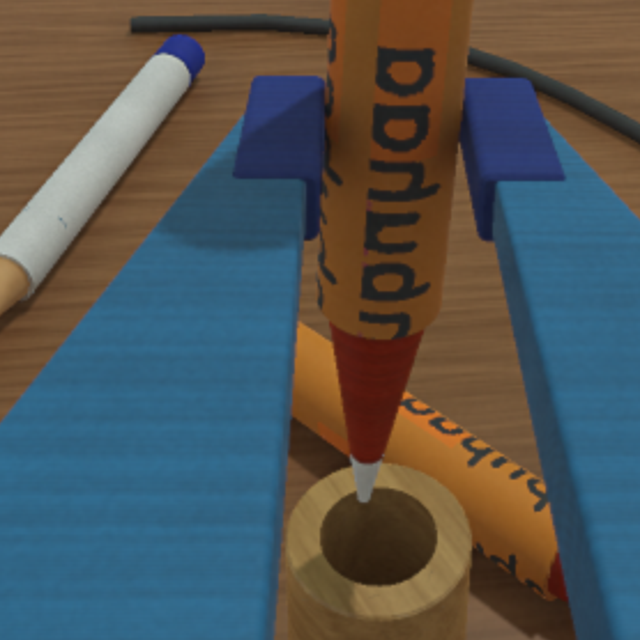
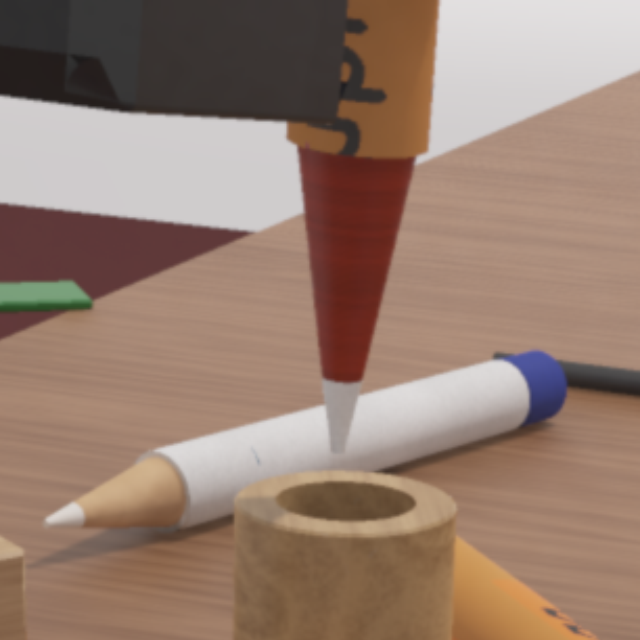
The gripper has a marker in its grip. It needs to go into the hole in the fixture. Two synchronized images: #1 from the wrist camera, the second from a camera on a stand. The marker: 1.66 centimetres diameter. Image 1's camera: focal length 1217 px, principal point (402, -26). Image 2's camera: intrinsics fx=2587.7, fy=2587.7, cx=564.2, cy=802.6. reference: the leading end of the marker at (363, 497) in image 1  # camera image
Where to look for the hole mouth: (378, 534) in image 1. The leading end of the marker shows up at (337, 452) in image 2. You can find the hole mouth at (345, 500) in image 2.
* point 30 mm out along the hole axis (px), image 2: (351, 254)
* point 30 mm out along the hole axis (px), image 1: (381, 378)
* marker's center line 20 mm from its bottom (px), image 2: (348, 289)
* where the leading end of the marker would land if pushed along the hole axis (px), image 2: (336, 494)
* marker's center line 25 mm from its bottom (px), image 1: (373, 366)
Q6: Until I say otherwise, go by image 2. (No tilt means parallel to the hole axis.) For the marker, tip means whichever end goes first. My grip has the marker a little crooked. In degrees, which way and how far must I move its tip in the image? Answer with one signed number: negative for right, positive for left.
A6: -2°
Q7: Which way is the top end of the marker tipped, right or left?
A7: It's tipped right.
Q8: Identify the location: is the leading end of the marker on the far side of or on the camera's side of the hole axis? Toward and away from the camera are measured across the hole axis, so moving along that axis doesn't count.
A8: far side
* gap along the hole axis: 5.3 mm
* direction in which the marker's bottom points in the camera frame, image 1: [-0.07, 0.90, 0.43]
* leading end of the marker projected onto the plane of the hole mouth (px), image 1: (363, 523)
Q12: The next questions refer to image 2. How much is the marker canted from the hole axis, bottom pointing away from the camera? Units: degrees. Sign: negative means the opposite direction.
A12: 1
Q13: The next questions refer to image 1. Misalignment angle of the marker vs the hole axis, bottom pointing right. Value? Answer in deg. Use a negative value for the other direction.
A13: -3
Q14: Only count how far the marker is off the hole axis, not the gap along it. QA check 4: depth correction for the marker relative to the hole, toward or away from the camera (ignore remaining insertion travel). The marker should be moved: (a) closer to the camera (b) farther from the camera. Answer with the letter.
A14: a
